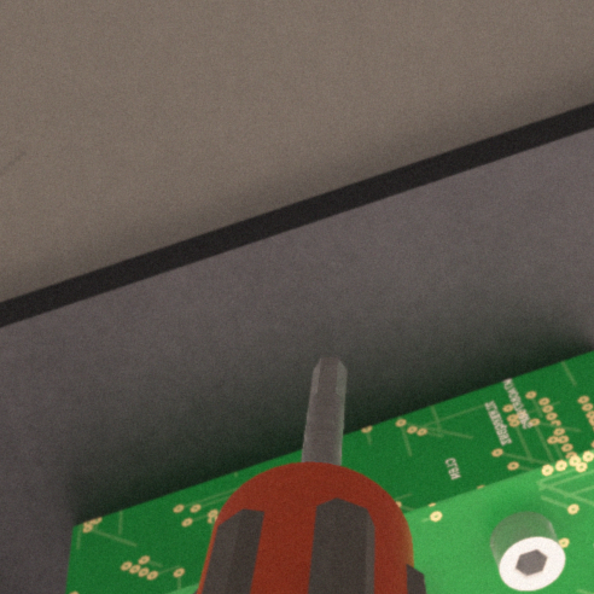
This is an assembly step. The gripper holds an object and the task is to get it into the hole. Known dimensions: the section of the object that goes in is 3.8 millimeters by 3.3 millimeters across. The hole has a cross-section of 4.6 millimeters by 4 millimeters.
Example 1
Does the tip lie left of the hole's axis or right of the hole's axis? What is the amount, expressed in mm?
left, 16.2 mm

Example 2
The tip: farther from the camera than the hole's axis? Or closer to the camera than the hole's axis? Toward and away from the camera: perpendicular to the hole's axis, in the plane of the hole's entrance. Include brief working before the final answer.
Tip at [330, 369], hole at [532, 564]
Gap along the axis ≈ 7.2 mm
Pushed straight in, it lands at [323, 338]
Its miss has a component of 278.5 px closer to the camera
Scale that way ≈ 6.41 px/mm
Offset = 278.5 / 6.41 = 43.4 mm
Final answer: closer

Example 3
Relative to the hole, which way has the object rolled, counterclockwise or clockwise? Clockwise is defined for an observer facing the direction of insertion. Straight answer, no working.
clockwise

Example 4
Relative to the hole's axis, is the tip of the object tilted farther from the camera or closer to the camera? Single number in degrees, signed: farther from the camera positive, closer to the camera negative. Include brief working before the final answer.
If it were straight, the object would be seen about 32° from end-on
It's seen about 23° from end-on
Its back end leans 32 - 23 = 9° closer to the camera, so its tip points farther from the camera
Final answer: 9
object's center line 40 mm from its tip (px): [310, 562]
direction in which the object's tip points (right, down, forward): [0.00, -0.31, 0.95]
